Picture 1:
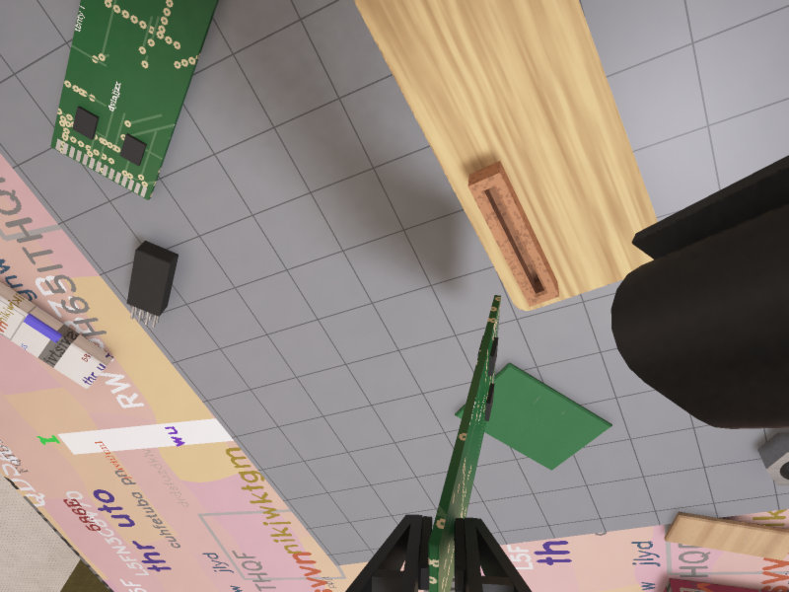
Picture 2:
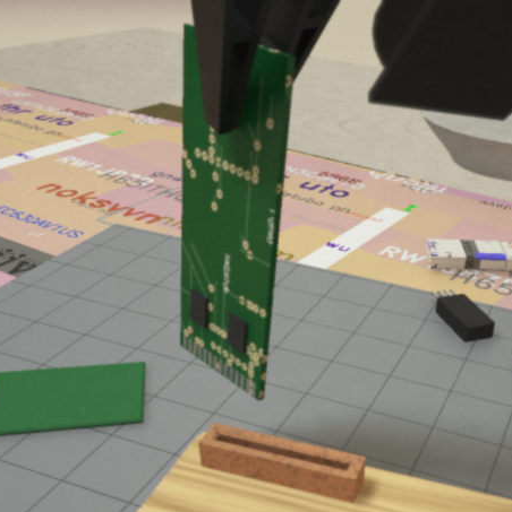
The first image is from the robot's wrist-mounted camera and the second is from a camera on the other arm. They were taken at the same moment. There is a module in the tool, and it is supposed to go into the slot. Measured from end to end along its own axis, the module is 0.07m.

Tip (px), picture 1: [494, 344]
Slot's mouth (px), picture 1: [515, 244]
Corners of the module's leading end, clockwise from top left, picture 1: [494, 294], [501, 295], [493, 389], [487, 388]
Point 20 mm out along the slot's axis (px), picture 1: [517, 290]
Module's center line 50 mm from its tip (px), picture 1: [456, 504]
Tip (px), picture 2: [220, 371]
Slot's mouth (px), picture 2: [281, 449]
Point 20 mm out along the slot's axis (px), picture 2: [279, 374]
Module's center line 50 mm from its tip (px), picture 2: [230, 151]
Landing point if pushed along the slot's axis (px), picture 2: [222, 393]
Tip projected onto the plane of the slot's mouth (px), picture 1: [494, 329]

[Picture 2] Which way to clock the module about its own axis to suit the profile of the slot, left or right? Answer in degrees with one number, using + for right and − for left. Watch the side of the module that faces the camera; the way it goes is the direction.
27

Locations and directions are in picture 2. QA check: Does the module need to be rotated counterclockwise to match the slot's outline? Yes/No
Yes

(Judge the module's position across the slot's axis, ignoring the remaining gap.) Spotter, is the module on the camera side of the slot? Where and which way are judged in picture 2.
No

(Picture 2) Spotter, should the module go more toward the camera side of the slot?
Yes

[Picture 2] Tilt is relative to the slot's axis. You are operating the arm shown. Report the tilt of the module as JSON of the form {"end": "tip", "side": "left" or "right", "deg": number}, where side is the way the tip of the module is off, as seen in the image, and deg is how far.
{"end": "tip", "side": "left", "deg": 7}

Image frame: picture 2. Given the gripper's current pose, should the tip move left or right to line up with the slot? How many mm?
Right, 12.7 mm

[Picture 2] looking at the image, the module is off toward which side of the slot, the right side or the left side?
the left side

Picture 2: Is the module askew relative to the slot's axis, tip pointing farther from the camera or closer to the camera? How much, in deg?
Closer, 3°

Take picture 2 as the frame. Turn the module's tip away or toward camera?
away
